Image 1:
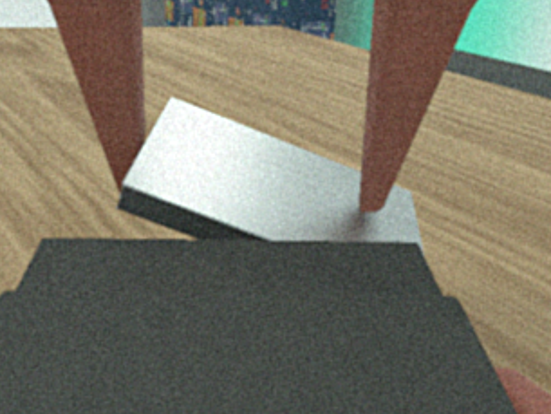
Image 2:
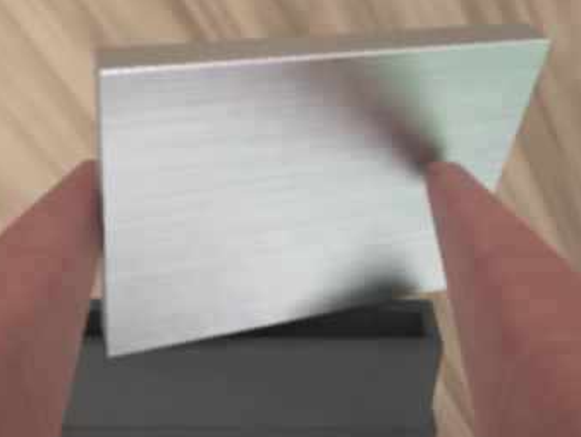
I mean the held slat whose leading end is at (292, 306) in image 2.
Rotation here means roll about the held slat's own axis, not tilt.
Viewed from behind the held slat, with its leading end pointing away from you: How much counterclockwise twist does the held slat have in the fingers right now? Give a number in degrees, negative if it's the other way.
19
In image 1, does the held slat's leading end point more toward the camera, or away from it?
Toward
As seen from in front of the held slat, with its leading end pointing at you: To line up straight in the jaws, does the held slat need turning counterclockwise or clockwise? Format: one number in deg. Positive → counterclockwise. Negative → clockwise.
19
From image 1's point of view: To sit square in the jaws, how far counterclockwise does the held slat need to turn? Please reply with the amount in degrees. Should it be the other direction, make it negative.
19
